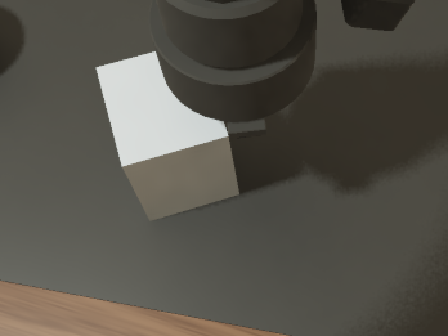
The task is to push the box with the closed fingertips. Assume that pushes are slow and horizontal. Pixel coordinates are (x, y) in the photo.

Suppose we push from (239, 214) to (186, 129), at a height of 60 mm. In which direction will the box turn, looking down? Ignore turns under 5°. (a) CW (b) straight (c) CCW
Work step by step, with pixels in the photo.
In the photo, it goes mostly up.
The center of mass is at (172, 134). Projected to the push's height, it's at (166, 119).
The push's line passes right of the center of mass.
Pushing up, right of the center of mass, turns it counterclockwise.
Answer: c
